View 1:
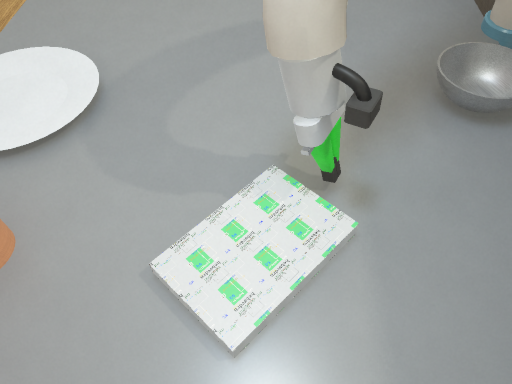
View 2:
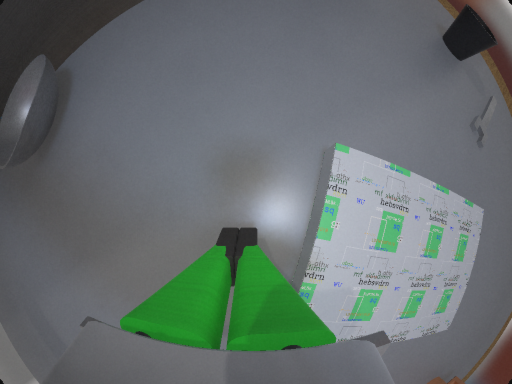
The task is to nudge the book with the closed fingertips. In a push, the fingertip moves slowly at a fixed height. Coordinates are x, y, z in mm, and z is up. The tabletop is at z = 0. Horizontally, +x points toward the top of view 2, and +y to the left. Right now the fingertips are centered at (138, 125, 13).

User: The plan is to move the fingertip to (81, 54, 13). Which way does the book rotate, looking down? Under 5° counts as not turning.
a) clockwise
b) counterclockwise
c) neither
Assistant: b

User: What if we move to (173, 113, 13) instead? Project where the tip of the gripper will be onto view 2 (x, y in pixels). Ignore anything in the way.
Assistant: (261, 179)
